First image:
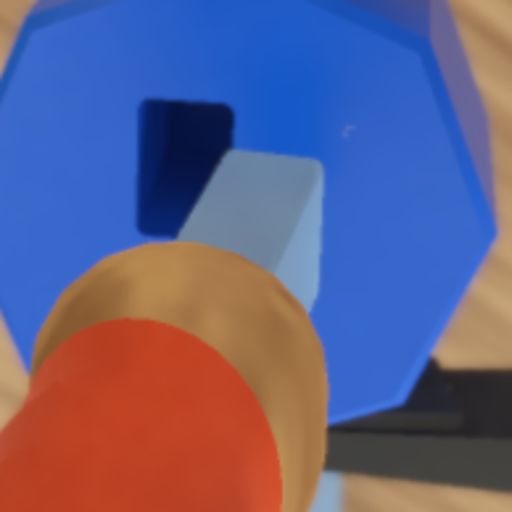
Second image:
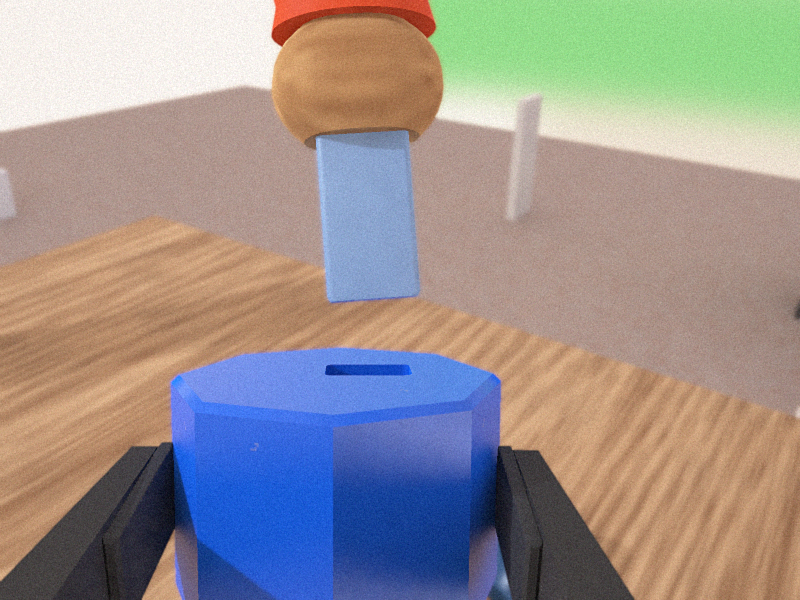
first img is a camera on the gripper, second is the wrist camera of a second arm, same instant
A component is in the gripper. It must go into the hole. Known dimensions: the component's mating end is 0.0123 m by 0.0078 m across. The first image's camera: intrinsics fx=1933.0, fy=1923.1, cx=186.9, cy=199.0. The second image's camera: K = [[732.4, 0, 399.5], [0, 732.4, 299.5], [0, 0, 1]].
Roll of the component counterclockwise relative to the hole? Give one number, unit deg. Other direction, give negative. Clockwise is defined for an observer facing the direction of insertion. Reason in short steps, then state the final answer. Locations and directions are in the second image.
Across its leading end, its midline runs from x=330, y=302 to x=416, y=296
Matched to the hole, that would run from x=330, y=302 to x=416, y=296
So it's rolled about 0°
So: 0

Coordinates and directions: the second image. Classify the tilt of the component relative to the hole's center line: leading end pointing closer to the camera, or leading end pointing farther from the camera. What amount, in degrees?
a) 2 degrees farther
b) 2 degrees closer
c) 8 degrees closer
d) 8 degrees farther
c

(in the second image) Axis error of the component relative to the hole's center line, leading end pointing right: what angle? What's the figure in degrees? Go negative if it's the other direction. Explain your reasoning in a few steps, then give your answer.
Leading end at x=373, y=299
30 mm back along its center line: x=357, y=80
If it were straight, that would be at x=374, y=71
The difference has a component of 17.4 px left
At about 7.49 px/mm, that's 17.4 / 7.49 = 2.3 mm
Its back end leans asin(2.3 / 30) = 4° that way, so its leading end points right
So: 4

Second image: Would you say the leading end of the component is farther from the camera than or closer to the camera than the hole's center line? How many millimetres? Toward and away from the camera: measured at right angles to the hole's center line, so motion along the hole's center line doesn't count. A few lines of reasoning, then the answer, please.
The second image: leading end at x=373, y=299, hole at x=368, y=369
The first image: leading end at x=273, y=221, hole at x=184, y=170
Let g be the gap along the axis, d the offset away from the second image's camera, and s the offset to the right in the second image
s ≈ 0.8 mm
In the second image it looks 9.5 mm out along the axis: 0.98 g + 0.2 d = 9.5
In the first image it looks 7.9 mm across the axis (right is positive): -0.97 d - 0.25 s = 7.9
Solving: g = 11.4 mm, d = -8.4 mm
So: 8.4 mm closer
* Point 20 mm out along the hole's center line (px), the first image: x=153, y=265
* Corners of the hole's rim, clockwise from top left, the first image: x=137, y=97, x=235, y=103, x=230, y=242, x=135, y=235
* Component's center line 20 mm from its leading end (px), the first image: x=211, y=346
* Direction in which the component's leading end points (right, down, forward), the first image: [0.25, -0.43, 0.87]
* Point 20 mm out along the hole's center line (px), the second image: x=368, y=234
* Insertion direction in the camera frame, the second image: [-0.01, 0.99, 0.11]
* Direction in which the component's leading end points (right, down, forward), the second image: [0.07, 1.00, -0.03]
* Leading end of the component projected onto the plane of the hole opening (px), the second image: x=373, y=381
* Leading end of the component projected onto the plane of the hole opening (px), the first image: x=283, y=170
